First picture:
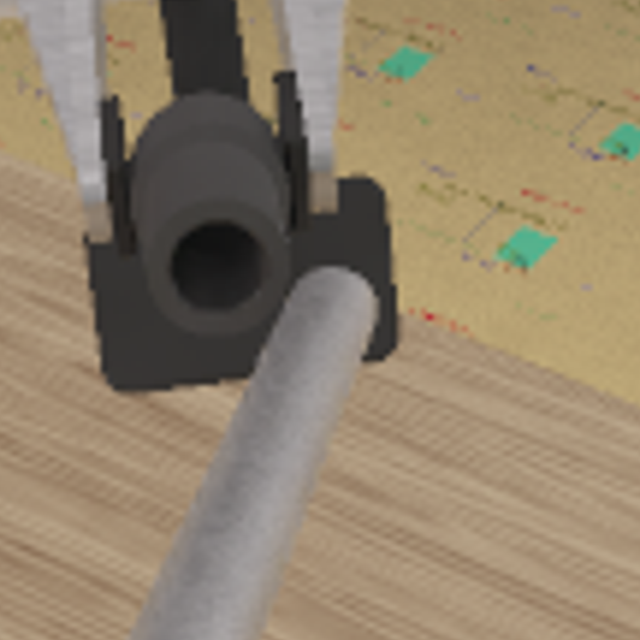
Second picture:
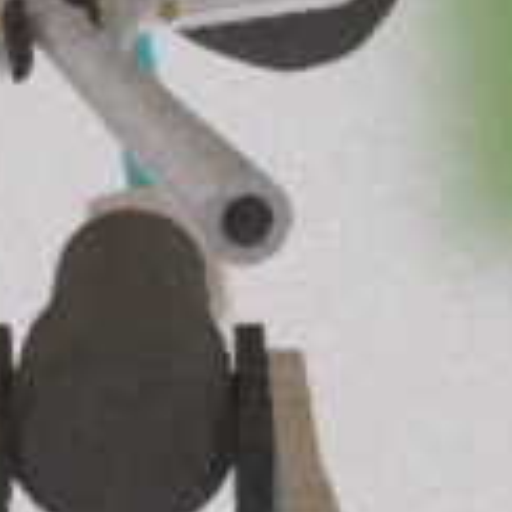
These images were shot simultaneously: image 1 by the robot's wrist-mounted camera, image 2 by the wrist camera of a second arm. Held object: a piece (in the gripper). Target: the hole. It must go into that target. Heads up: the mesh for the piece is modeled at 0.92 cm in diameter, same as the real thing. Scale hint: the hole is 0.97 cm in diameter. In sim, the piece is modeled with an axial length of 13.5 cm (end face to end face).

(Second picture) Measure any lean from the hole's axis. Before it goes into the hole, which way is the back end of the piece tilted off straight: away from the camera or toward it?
The back end is tilted 3° away from the camera.

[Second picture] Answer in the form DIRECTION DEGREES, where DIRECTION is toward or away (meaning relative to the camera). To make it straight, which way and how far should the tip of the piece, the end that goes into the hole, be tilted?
away 3

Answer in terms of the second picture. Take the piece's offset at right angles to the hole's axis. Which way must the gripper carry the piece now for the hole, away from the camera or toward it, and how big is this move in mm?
Away from the camera, 5 mm.

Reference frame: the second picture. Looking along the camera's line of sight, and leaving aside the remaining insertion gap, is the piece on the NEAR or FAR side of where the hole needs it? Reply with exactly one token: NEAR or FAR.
NEAR

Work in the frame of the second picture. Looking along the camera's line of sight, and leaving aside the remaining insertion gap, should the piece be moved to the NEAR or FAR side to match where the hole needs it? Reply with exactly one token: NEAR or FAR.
FAR

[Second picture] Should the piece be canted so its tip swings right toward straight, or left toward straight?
Left

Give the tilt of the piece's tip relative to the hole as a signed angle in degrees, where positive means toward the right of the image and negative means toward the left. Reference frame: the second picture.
+13°

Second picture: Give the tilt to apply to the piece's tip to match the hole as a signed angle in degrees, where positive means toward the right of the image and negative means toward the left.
-13°

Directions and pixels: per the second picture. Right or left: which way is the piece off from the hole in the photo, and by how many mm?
Right, 11 mm
